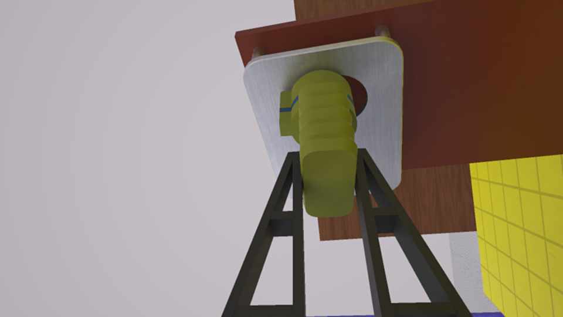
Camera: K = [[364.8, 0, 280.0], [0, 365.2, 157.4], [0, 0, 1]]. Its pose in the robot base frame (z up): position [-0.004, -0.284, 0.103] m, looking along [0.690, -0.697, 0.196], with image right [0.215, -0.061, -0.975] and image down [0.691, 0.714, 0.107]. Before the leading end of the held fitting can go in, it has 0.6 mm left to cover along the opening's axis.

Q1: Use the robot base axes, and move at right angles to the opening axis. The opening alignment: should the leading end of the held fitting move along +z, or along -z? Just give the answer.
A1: -z
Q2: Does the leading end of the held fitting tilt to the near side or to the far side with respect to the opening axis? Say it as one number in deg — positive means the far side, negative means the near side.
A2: 0
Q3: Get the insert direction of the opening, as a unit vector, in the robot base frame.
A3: [0.00, -1.00, 0.00]
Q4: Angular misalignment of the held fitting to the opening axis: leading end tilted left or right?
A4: left
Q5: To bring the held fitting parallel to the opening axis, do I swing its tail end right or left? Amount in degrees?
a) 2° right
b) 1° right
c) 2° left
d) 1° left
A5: c
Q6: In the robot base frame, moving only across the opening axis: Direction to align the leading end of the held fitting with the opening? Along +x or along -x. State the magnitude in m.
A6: 0.0043 m +x
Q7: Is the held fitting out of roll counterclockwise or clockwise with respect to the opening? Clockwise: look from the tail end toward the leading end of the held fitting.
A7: clockwise
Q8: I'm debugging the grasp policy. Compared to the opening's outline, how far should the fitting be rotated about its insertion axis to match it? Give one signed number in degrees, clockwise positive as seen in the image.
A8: -7°
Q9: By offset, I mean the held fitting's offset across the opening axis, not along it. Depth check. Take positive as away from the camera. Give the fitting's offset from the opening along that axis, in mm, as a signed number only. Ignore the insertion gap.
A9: -3.8
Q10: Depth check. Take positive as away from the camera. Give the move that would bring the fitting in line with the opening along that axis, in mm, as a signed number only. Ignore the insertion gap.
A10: +3.8
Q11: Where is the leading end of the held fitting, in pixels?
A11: (320, 94)
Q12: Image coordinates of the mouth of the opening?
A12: (337, 100)
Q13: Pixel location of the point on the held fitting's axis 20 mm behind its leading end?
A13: (323, 128)
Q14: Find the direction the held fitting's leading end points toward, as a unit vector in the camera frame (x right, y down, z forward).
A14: [0.02, -0.71, 0.71]
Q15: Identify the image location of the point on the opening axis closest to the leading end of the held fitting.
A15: (337, 101)
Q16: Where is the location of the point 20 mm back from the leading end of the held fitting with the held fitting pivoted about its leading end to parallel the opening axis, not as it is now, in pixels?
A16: (321, 128)
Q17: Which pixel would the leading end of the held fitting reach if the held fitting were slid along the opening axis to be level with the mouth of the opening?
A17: (320, 93)
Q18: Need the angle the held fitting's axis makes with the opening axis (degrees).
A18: 2
